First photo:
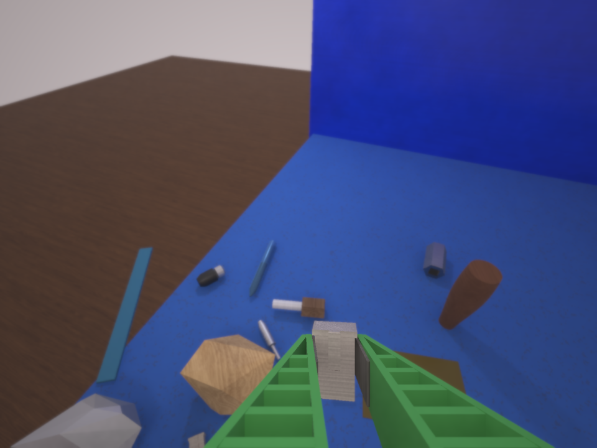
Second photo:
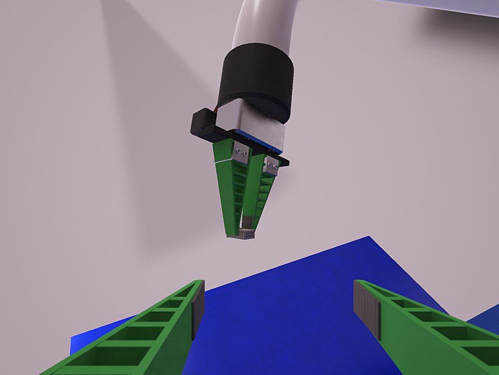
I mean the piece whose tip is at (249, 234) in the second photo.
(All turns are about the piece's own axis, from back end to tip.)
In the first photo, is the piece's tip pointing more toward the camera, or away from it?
Away

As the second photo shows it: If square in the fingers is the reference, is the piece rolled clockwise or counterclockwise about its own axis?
Counterclockwise
